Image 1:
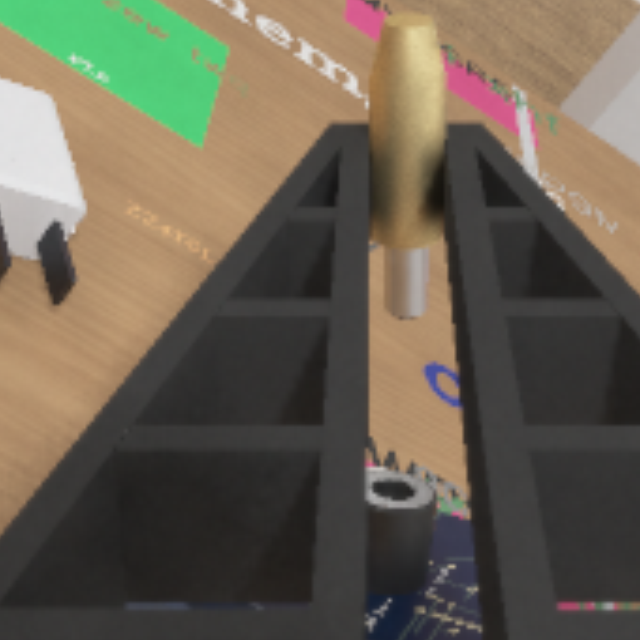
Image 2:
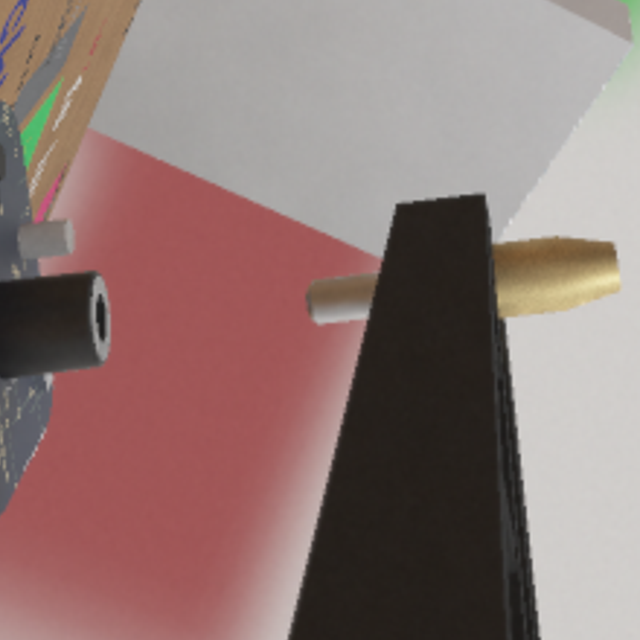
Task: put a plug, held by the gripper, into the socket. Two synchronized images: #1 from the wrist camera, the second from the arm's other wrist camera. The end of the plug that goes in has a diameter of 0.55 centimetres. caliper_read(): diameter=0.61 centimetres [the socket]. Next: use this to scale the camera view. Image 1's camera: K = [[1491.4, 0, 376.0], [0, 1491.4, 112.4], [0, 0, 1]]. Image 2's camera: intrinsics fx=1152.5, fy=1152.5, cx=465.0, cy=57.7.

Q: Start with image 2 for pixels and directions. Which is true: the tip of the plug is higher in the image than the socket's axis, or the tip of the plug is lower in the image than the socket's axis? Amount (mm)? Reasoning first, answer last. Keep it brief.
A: Tip at (309, 302), socket at (101, 317)
Gap along the axis ≈ 26.2 mm
Pushed straight in, it lands at (95, 328)
Its miss has a component of 10.1 px down in the image
Scale that way ≈ 8.21 px/mm
Offset = 10.1 / 8.21 = 1.2 mm
Answer: 1.2 mm lower

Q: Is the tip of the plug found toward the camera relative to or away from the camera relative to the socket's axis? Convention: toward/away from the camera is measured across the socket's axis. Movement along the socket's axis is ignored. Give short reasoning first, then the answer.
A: Image 2: tip at (309, 302), socket at (101, 317)
Image 1: tip at (406, 312), socket at (393, 489)
Let g be the gap along the axis, d the offset away from image 2's camera, and s the offset downward in image 2
s ≈ 1.2 mm
In image 2 it looks 24.9 mm out along the axis: 0.98 g + 0.2 d = 24.9
In image 1 it looks -1.3 mm across the axis (right is positive): 0.59 d + 0.81 s = -1.3
Solving: g = 26.2 mm, d = -3.9 mm
Answer: Toward

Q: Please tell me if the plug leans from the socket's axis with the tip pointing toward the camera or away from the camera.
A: Away
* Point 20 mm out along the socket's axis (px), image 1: (411, 348)
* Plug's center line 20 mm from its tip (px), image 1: (407, 166)
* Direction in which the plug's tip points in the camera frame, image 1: [0.00, 0.94, 0.35]
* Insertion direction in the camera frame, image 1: [-0.11, 0.97, 0.22]
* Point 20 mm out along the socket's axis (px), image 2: (261, 298)
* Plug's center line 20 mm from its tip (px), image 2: (467, 284)
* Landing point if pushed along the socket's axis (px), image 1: (382, 501)

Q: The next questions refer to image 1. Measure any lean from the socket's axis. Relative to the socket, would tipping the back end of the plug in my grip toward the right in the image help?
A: Yes

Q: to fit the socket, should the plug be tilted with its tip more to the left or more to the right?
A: left

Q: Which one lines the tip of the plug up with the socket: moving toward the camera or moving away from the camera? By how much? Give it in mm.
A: 3.8 mm away

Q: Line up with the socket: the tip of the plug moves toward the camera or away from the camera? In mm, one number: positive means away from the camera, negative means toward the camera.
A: +3.8
